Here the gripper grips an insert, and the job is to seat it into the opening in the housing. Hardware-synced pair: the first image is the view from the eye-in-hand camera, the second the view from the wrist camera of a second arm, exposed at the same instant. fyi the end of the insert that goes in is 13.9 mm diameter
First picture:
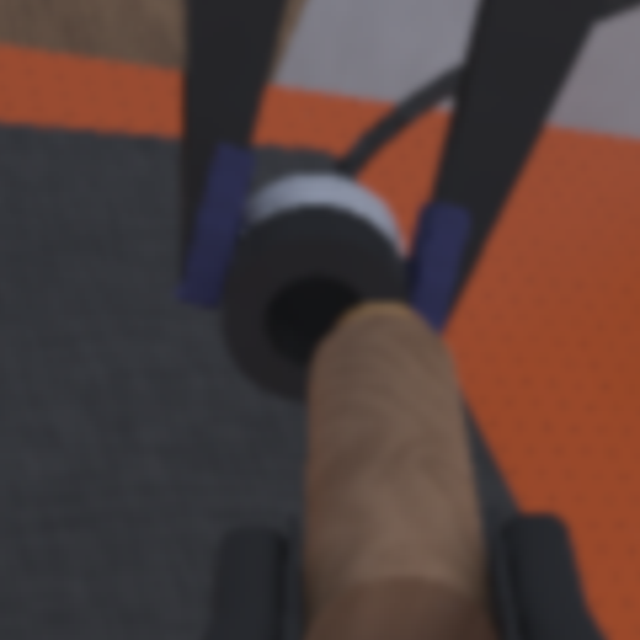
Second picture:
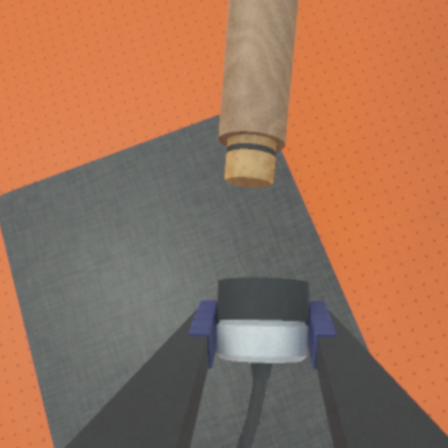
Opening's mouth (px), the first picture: (317, 322)
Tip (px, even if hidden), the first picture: (382, 349)
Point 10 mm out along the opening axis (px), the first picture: (318, 354)
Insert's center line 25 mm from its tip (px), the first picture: (386, 424)
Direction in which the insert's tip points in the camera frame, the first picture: [-0.07, -0.38, 0.92]
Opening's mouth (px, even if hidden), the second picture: (263, 282)
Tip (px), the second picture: (248, 182)
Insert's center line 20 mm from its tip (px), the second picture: (254, 109)
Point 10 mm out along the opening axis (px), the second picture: (264, 250)
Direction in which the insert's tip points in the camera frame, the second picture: [-0.08, 0.99, 0.11]
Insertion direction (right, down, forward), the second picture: [-0.03, 1.00, -0.01]
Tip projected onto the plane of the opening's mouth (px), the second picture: (246, 277)
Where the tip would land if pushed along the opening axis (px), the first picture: (373, 260)
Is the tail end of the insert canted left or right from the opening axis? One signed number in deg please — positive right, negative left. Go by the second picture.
+3
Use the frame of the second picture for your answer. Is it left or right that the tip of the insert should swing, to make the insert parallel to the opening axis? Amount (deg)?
3 degrees right
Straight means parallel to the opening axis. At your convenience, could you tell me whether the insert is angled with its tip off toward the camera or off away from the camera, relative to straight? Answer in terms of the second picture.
Away
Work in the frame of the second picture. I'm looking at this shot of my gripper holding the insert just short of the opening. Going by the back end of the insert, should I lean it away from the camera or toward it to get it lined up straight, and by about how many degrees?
Away from the camera, 7°
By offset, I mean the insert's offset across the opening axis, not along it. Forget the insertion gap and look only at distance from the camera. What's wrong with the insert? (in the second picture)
Too close to the camera.
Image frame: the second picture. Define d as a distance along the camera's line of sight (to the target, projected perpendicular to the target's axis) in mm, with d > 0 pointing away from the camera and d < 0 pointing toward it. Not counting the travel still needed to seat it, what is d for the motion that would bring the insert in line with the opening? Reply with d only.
12.2
